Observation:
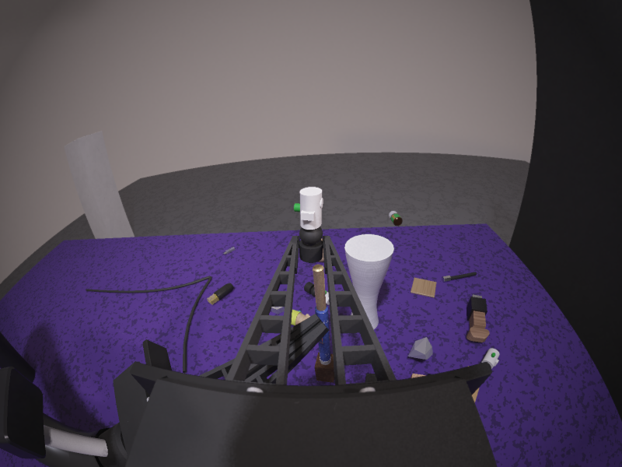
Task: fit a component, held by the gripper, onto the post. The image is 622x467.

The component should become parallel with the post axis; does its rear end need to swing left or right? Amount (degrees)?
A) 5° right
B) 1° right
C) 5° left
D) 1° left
C
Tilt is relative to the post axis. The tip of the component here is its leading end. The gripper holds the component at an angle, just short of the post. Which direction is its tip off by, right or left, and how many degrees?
Left, 5 degrees
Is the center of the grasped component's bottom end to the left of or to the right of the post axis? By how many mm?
left, 4.2 mm
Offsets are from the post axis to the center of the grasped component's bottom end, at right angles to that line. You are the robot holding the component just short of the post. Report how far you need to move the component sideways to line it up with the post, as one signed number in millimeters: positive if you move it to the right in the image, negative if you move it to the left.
+4.2 mm
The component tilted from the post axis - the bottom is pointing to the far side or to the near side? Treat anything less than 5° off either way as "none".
none
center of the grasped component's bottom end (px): (311, 256)
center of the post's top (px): (318, 266)
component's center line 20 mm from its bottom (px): (311, 231)
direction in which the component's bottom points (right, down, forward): [0.00, 0.88, 0.47]
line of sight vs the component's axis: 57°
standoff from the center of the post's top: 7.5 mm
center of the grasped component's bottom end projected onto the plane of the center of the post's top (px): (311, 265)
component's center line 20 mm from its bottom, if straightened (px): (308, 231)
